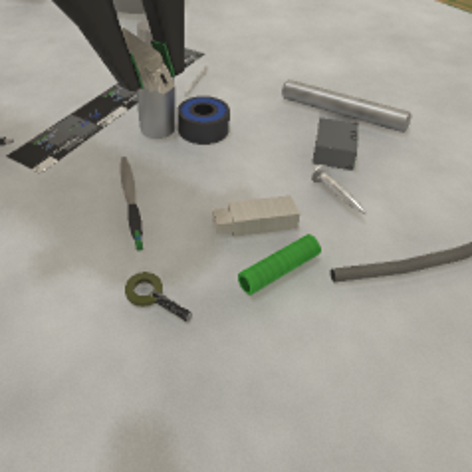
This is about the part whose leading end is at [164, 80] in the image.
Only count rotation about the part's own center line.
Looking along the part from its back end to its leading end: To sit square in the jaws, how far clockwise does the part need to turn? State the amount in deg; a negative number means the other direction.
-13

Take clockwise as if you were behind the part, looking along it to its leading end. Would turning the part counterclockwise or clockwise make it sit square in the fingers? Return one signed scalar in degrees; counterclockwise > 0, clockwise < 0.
+13
